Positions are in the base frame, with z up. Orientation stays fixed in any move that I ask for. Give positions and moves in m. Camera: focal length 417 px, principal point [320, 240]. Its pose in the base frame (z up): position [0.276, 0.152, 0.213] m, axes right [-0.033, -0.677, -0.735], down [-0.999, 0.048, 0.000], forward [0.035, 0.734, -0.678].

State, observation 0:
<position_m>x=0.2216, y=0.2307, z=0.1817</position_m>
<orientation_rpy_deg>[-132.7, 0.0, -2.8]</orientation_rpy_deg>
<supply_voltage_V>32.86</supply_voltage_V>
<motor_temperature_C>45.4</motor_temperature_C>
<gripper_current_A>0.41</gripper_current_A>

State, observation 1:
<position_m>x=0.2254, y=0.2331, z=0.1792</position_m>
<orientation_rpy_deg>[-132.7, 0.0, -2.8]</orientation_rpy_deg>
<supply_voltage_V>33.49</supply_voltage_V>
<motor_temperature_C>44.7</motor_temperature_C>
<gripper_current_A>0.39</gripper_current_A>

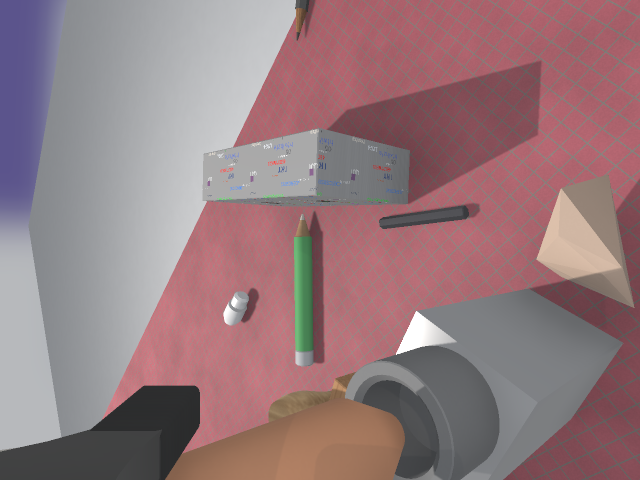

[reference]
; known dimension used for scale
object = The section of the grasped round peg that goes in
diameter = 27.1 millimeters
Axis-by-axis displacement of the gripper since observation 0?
x=0.0038, y=0.0024, z=-0.0025
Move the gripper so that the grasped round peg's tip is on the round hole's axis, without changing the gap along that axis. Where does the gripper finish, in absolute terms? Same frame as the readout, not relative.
x=0.2254, y=0.2332, z=0.1792
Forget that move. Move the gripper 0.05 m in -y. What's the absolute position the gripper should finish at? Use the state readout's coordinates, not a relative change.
x=0.2254, y=0.1831, z=0.1792
